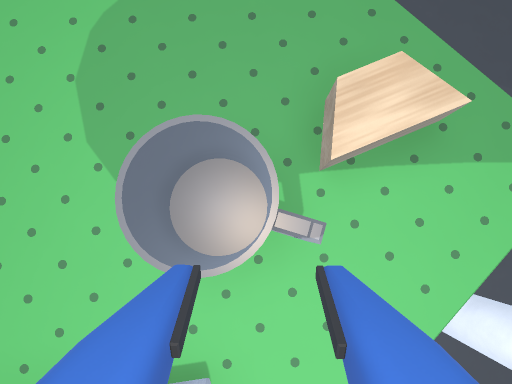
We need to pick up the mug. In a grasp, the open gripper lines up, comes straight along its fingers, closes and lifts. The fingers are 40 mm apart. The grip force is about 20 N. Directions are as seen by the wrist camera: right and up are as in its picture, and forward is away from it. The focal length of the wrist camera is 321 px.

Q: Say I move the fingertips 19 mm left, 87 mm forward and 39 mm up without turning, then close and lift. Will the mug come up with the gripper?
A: No

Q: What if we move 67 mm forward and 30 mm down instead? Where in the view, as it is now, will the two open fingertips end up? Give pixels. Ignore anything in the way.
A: (221, 295) and (293, 295)

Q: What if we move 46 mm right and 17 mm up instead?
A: (332, 221) and (447, 222)

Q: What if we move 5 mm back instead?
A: (198, 273) and (318, 273)

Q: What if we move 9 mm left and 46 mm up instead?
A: (174, 138) and (288, 138)
